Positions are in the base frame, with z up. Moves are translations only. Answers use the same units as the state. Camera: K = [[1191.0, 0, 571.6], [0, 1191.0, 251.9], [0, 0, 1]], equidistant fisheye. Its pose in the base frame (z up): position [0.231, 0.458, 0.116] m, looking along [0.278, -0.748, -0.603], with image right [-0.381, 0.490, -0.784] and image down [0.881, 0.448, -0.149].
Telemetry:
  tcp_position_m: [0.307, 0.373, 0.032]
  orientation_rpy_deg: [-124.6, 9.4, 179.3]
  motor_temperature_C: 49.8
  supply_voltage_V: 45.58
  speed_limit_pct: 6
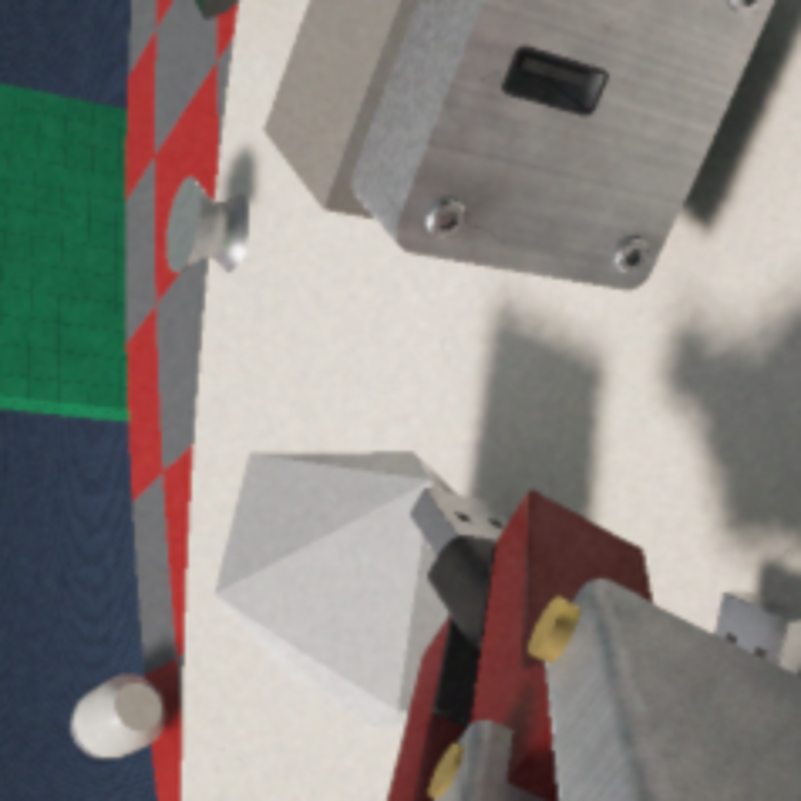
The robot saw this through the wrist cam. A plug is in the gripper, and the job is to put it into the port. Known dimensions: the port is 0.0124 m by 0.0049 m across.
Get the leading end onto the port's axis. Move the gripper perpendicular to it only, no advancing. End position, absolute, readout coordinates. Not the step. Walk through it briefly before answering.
Now at [0.307, 0.373, 0.032]
Move by [-0.055, 0.000, 0.004]
x: 0.307 - 0.055 = 0.252
y: 0.373 + 0.000 = 0.373
z: 0.032 + 0.004 = 0.036
=> [0.252, 0.373, 0.036]
